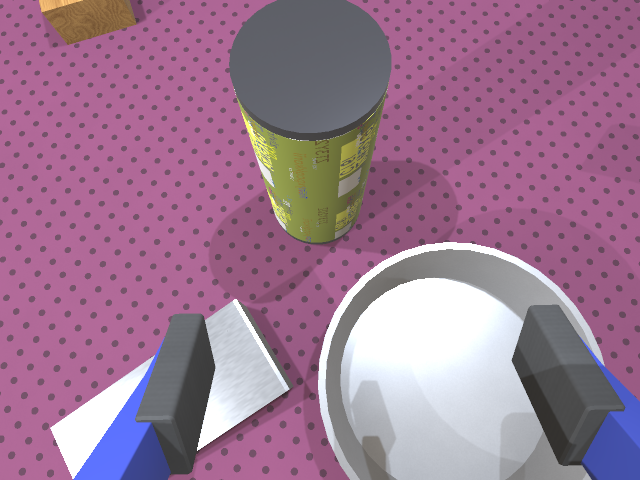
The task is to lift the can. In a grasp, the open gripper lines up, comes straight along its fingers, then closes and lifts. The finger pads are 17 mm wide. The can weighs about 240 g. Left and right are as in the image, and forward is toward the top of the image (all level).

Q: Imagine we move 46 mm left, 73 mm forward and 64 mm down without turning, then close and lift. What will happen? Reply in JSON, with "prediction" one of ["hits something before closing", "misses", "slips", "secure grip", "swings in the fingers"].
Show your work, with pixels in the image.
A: Open fingertips: (151, 176) and (329, 171)
Their height above the table: 80 mm
Way in: a finger hits the can at (333, 172).
Answer: {"prediction": "hits something before closing"}
